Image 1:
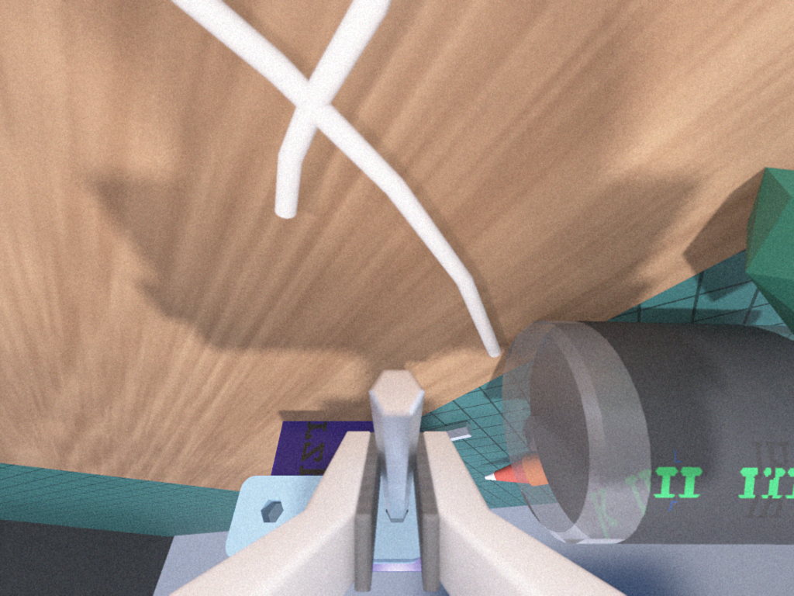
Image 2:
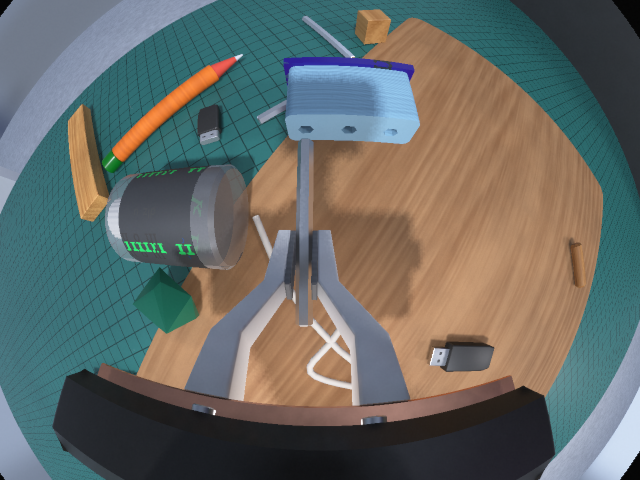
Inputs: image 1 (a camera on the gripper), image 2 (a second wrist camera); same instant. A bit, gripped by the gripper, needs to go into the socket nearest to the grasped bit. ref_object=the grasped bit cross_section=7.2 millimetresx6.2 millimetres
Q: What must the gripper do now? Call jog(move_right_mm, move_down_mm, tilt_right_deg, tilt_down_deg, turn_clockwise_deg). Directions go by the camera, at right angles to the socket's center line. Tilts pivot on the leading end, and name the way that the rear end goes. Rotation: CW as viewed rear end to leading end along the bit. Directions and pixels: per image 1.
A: jog(0.0, 0.0, 0, 0, 0)
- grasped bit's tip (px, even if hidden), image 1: (397, 506)
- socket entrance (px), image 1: (397, 510)
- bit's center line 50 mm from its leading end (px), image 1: (396, 461)
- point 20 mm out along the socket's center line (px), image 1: (397, 498)
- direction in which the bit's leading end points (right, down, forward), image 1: [0.00, 0.66, 0.75]
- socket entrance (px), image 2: (305, 129)
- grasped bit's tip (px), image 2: (305, 141)
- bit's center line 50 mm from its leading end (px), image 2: (304, 249)
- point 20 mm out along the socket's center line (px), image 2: (305, 166)
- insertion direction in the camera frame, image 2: [0.00, -0.99, 0.10]
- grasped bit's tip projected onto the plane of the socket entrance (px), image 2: (305, 129)
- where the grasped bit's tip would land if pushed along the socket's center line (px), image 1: (397, 510)

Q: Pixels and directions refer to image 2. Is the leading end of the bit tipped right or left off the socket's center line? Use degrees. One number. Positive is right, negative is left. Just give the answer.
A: 0
